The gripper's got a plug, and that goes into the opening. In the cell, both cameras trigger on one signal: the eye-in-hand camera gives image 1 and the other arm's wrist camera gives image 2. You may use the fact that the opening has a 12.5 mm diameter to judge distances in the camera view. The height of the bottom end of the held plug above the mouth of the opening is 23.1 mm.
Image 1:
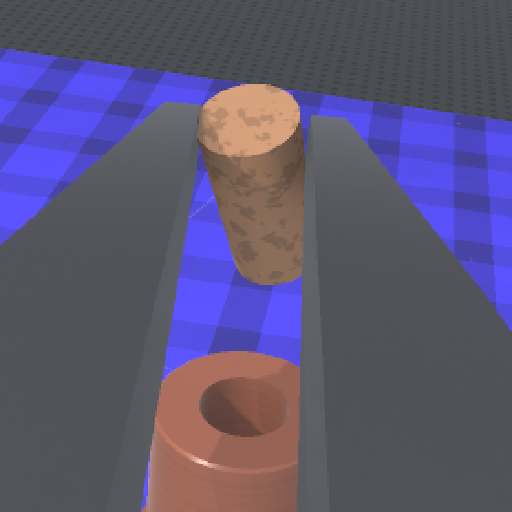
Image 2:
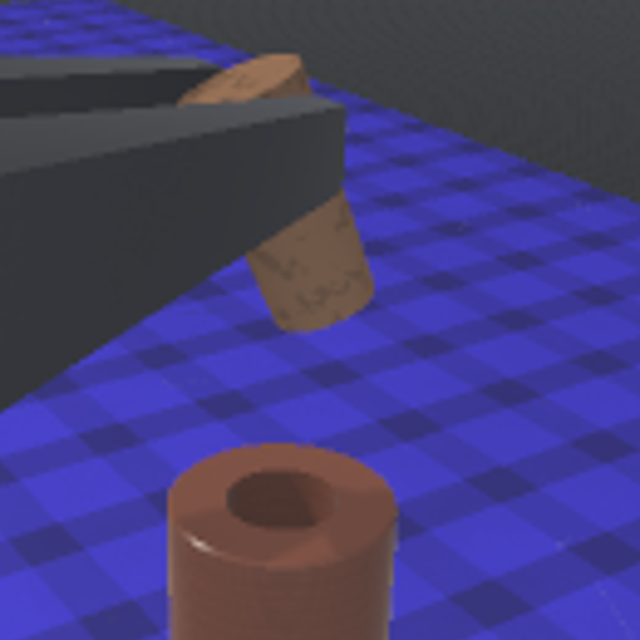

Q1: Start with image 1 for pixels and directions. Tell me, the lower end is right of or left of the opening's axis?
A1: right
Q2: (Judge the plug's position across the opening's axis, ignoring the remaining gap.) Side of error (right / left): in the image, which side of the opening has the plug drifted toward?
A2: Right
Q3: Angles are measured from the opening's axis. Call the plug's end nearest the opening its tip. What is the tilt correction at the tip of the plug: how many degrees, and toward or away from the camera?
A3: 18° toward the camera
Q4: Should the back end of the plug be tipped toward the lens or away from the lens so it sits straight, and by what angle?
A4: Away from the lens, 18°
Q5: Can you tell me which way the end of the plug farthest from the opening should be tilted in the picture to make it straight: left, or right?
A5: Right
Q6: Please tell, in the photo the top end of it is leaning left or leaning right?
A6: left
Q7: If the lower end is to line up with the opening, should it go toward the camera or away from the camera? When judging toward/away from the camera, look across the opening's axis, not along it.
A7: toward
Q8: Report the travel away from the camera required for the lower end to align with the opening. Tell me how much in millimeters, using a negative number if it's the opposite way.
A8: -3
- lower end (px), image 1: [274, 253]
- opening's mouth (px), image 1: [244, 405]
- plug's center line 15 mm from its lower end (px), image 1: [258, 174]
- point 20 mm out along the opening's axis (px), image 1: [256, 284]
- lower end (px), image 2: [324, 303]
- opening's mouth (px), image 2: [282, 498]
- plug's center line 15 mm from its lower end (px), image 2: [273, 171]
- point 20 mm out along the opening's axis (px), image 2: [286, 332]
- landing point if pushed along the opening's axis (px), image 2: [316, 496]
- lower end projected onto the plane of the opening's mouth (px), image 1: [259, 391]
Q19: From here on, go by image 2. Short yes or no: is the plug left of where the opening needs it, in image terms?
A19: No
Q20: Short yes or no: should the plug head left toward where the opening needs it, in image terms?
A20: Yes
